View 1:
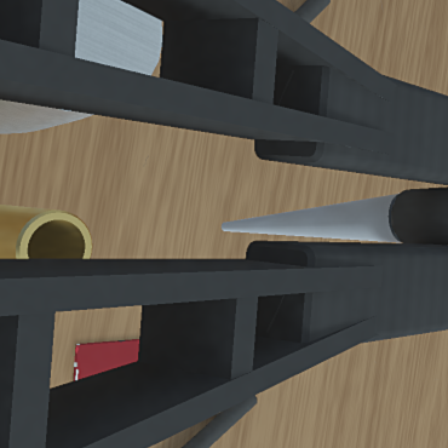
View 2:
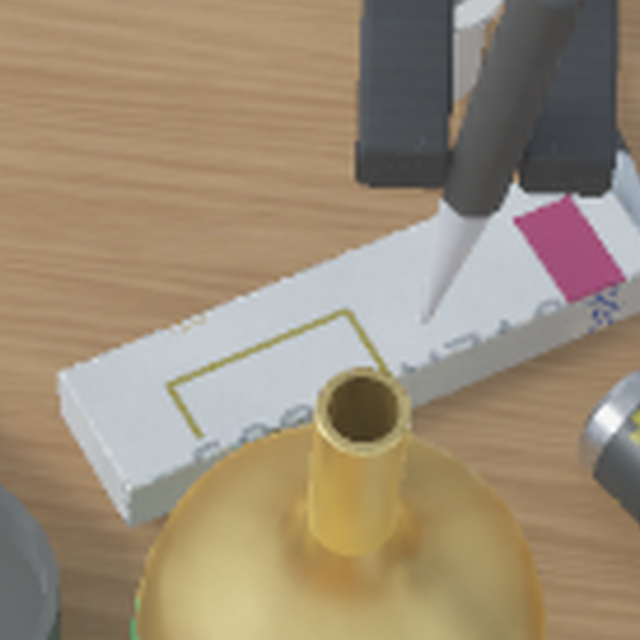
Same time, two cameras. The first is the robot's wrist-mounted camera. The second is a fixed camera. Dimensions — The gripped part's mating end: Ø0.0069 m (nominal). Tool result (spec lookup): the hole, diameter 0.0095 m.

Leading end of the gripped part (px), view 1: [224, 226]
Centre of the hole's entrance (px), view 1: [57, 248]
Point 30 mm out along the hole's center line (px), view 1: [189, 264]
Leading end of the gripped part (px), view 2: [424, 319]
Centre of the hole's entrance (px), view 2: [363, 409]
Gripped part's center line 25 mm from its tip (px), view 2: [460, 224]
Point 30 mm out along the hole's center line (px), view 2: [374, 305]
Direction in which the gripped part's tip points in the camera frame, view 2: [-0.12, 0.32, 0.94]
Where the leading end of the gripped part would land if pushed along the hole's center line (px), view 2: [409, 433]
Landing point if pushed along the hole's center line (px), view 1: [78, 212]

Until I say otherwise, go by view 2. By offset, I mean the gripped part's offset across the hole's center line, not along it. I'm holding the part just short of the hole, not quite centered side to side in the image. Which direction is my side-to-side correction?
Leftward.

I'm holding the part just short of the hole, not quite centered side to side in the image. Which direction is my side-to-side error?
Rightward.

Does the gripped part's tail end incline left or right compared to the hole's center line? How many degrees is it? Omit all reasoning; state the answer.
6° right

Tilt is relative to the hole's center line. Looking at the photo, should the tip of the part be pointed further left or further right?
It should be pointed further right.

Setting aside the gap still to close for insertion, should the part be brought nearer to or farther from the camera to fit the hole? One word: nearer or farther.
farther

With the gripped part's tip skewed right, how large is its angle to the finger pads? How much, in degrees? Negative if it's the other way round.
-6

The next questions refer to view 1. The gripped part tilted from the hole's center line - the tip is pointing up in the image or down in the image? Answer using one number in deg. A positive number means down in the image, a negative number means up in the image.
6

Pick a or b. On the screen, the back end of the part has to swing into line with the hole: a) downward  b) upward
a
